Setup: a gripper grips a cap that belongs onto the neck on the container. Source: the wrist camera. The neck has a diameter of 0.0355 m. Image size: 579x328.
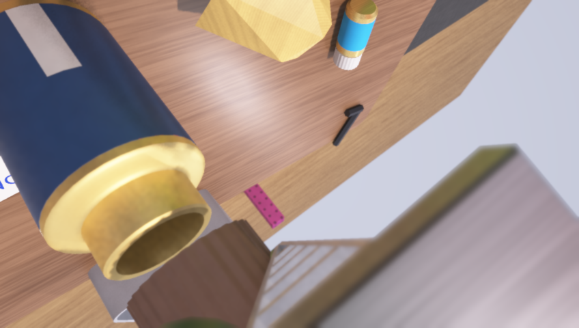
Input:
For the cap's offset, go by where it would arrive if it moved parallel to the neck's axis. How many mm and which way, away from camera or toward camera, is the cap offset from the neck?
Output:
2.2 mm away from the camera.
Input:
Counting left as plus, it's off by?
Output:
-3.8 mm
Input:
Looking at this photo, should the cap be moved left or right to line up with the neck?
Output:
It should be moved left.
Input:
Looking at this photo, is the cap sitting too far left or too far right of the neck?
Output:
It's sitting too far right.
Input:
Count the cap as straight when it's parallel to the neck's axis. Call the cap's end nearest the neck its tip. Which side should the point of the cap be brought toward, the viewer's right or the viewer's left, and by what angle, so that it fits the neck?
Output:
The viewer's right, 2°
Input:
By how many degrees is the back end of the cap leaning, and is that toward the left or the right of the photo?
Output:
2°, toward the right.
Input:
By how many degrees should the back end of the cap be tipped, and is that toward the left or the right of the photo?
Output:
2°, toward the left.
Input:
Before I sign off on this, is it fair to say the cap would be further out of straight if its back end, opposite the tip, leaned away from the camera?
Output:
Yes
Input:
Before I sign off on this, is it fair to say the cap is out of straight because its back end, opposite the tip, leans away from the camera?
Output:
Yes
